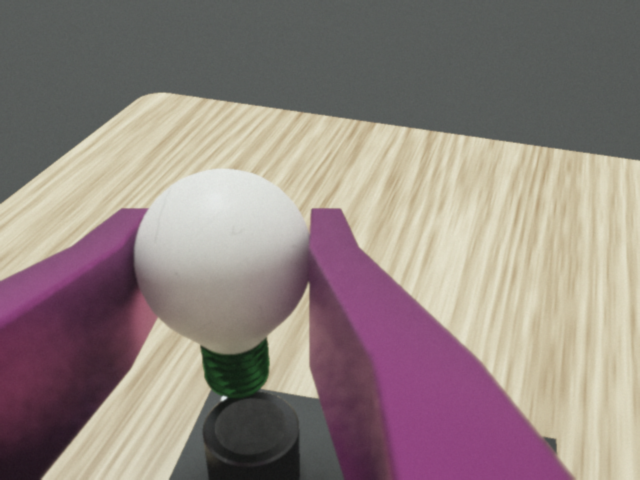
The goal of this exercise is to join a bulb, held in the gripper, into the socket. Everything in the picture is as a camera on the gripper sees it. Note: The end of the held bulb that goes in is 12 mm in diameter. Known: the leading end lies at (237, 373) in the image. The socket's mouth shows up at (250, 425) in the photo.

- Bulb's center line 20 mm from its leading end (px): (228, 293)
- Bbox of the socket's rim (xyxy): [214, 398, 286, 454]
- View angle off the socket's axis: 41°
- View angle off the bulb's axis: 40°
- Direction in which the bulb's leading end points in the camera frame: [0.00, 0.77, 0.64]
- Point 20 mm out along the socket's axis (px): (244, 339)
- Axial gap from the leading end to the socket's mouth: 4.3 mm
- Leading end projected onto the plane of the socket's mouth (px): (238, 390)
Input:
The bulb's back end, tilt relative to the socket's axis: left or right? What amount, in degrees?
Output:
1° left
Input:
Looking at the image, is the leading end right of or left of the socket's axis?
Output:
Left
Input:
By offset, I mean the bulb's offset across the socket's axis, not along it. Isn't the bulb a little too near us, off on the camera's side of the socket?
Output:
No
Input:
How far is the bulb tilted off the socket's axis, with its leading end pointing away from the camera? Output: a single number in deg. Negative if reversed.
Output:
+5
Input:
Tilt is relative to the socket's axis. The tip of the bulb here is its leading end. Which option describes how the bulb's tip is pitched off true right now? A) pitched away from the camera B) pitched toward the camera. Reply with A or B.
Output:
A
